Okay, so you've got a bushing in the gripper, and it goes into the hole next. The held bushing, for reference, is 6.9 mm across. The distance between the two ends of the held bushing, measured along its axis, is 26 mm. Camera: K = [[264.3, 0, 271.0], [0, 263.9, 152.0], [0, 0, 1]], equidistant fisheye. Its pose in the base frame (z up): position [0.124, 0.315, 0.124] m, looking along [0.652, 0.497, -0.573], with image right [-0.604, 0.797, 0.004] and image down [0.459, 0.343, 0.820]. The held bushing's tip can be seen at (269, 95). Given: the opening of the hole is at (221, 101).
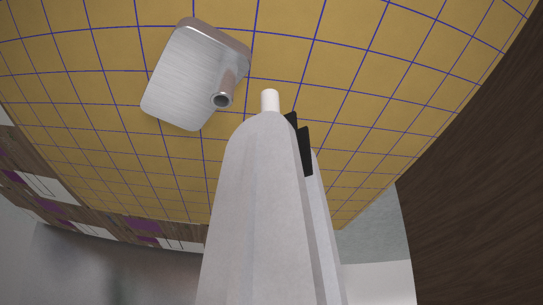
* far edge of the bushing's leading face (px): (268, 101)
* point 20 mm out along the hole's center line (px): (215, 135)
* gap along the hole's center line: 0.013 m
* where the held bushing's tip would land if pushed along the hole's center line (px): (269, 73)
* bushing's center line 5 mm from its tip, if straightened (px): (269, 104)
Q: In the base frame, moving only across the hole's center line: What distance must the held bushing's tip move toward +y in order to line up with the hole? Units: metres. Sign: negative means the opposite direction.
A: -0.008
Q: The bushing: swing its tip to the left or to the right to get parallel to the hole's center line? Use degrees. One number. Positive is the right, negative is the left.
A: 2
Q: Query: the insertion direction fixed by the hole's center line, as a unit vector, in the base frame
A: [0.00, 0.00, -1.00]
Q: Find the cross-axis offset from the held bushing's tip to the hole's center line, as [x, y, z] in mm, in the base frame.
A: [25.5, -8.4, 0.0]
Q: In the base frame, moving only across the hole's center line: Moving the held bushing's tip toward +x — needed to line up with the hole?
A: yes
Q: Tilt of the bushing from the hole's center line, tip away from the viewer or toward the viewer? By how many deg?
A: 3 degrees toward
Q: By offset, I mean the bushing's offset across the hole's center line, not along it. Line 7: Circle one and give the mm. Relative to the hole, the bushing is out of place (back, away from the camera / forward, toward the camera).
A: Forward, toward the camera, 18 mm
